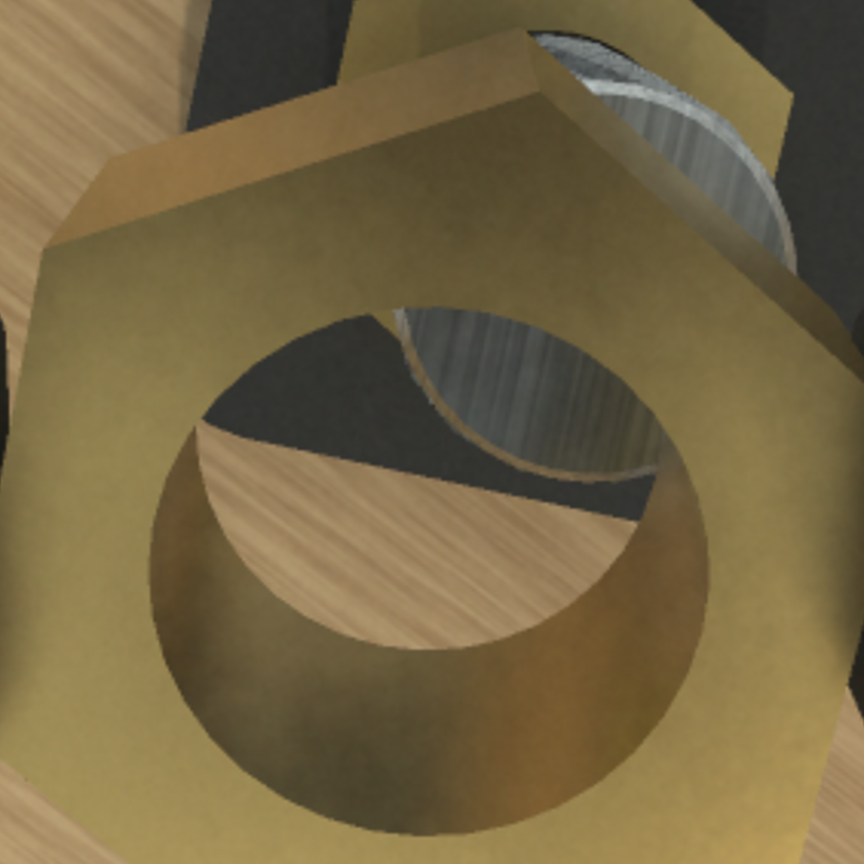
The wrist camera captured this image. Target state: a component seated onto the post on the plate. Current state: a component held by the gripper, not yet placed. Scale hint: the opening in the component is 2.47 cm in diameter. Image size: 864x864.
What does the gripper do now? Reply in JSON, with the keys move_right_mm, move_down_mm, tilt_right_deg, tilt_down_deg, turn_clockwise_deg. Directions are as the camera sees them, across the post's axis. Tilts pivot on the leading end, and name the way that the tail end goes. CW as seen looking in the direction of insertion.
{"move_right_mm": 9.3, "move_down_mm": -6.6, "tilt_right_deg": -1, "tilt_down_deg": -6, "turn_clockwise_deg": 0}
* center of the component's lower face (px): (428, 432)
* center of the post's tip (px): (595, 284)
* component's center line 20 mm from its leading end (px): (428, 574)
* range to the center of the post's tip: 12.5 cm
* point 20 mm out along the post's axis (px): (622, 346)
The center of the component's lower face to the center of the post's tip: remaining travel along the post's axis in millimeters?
Hard to tell from nearly end-on: probably 5 to 19 mm. A side view would help.
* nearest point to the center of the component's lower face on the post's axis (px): (605, 308)
